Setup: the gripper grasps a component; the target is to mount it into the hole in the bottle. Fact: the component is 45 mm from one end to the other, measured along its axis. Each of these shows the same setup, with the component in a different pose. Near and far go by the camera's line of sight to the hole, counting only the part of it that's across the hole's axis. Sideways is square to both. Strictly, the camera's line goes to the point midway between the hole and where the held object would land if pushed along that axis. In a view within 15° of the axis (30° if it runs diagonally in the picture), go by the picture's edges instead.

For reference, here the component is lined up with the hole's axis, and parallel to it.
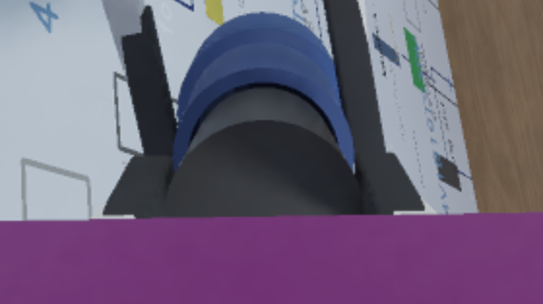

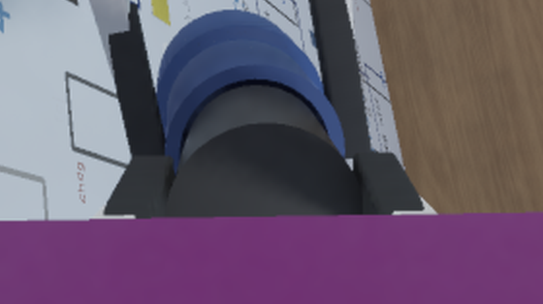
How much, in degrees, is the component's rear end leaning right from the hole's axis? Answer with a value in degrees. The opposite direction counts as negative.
-2

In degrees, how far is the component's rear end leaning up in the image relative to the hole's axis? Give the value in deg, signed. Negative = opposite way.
-1

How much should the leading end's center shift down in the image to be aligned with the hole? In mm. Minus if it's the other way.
0.0

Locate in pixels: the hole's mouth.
(255, 153)

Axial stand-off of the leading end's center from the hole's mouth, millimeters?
Unclear when looking along the axis: roughly 0 to 6 mm. A look from the side would settle it.

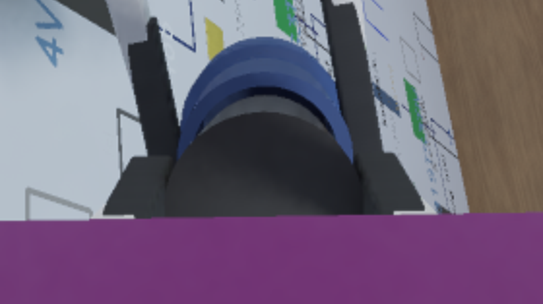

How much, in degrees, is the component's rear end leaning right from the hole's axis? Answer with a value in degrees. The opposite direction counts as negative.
0

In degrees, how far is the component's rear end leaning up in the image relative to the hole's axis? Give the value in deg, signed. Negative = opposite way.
0

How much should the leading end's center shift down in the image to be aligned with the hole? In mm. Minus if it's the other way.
-0.2

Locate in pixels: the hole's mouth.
(265, 159)

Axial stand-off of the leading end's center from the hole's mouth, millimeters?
Unclear when looking along the axis: roughly 0 to 11 mm. A look from the side would settle it.

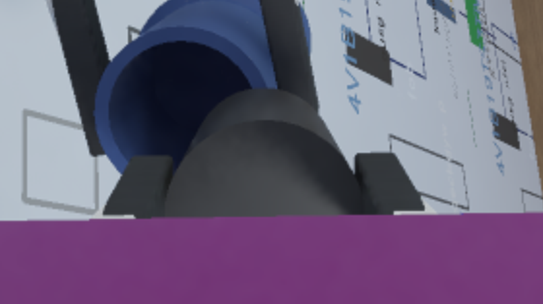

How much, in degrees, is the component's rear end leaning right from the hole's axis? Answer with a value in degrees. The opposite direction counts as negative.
4

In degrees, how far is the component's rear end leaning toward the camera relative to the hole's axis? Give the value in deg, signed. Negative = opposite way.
5

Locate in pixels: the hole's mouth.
(182, 115)

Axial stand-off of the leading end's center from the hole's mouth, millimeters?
1.7 mm

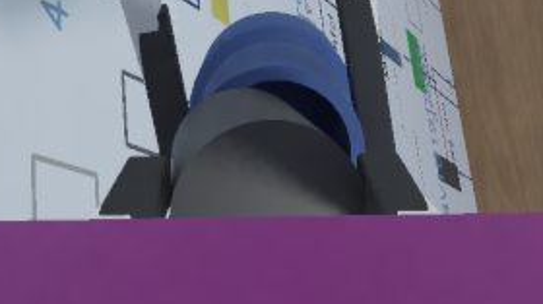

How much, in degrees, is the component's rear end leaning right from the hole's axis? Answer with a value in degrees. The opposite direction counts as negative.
7

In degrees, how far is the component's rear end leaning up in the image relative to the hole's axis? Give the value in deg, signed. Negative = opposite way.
0

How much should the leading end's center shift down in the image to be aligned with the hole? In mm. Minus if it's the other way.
0.3

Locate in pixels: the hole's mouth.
(277, 153)

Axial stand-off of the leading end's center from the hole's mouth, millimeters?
Unclear when looking along the axis: roughly 0 to 10 mm. A look from the side would settle it.

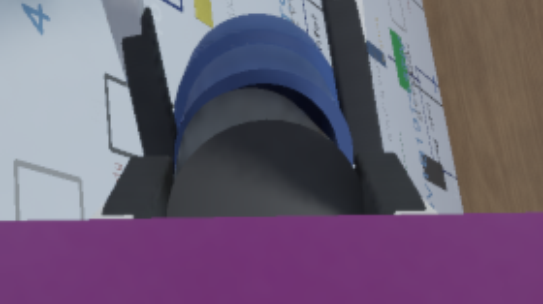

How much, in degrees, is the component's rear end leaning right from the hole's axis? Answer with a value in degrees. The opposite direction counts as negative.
3

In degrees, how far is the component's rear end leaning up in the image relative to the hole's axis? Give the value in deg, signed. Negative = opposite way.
0

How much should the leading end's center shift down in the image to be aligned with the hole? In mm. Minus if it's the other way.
0.5

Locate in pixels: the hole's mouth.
(263, 157)

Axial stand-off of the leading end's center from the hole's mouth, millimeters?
Unclear when looking along the axis: roughly 0 to 7 mm. A look from the side would settle it.

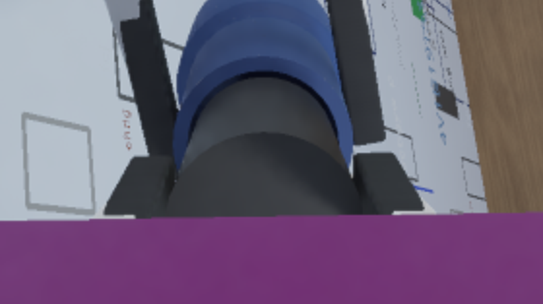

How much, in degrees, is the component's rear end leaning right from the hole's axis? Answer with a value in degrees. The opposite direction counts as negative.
0

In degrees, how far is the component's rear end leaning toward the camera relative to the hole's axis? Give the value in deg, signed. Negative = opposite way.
0

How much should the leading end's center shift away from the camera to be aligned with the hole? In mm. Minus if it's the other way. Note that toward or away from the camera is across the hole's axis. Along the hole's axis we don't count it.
0.0

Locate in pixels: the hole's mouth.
(263, 144)

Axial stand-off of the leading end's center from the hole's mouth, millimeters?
1.1 mm

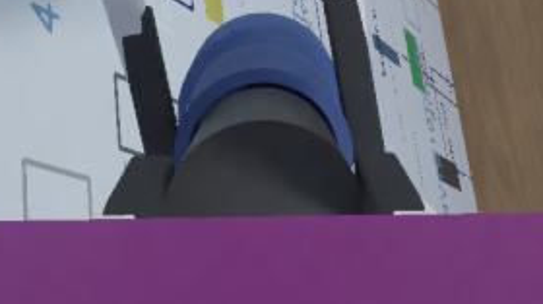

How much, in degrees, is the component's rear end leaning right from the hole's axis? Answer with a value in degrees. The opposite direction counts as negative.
0

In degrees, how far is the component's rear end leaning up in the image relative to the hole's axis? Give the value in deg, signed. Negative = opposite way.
0

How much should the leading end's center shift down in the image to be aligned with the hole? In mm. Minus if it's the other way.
0.3

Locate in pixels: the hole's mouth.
(263, 156)

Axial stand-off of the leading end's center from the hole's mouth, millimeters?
Unclear when looking along the axis: roughly 0 to 6 mm. A look from the side would settle it.
